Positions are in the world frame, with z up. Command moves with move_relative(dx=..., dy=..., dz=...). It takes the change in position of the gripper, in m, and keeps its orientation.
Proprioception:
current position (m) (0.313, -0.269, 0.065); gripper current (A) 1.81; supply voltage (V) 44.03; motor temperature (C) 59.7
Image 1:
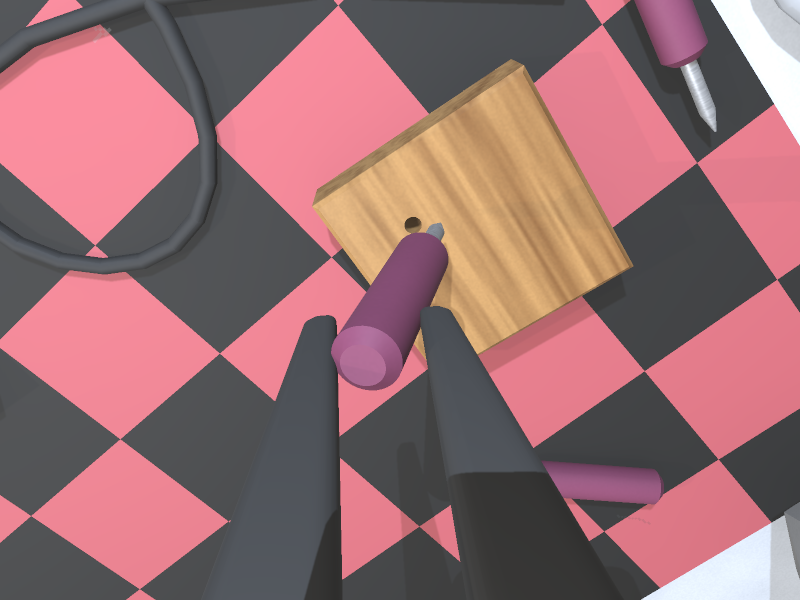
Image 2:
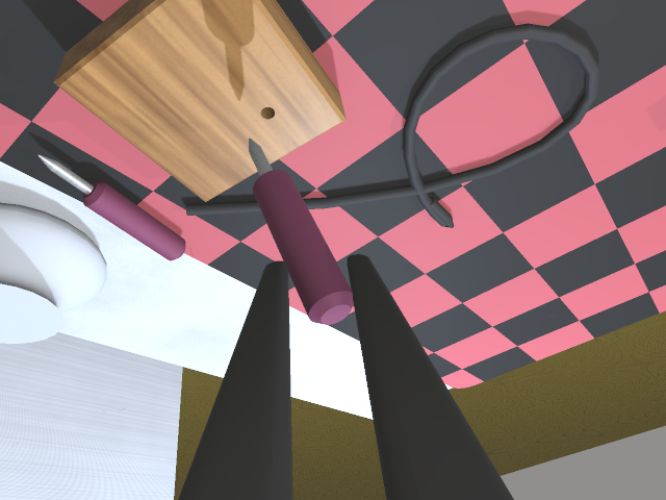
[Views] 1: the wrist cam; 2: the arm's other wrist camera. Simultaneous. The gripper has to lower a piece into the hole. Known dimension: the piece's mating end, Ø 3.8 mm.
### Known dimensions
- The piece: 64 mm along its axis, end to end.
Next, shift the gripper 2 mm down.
move_relative(dx=0.000, dy=0.000, dz=-0.002)

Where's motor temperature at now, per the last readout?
59.7 C
